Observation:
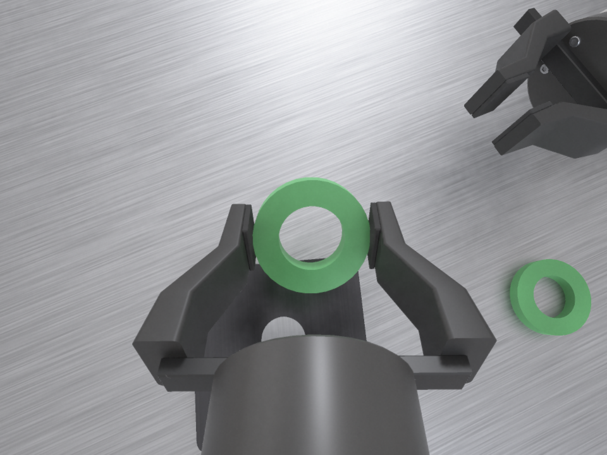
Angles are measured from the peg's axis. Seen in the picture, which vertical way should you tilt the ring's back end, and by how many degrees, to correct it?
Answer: Up, 27°
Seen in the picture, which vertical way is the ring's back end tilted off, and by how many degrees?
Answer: Down, 27°
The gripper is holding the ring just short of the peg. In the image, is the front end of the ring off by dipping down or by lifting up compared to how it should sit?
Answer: up
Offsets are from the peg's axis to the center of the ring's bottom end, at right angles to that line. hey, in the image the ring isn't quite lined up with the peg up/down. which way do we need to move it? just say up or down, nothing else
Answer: down
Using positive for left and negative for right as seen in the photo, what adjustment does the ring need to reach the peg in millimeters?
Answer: +10.7 mm
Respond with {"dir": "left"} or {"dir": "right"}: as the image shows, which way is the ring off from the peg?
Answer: {"dir": "right"}
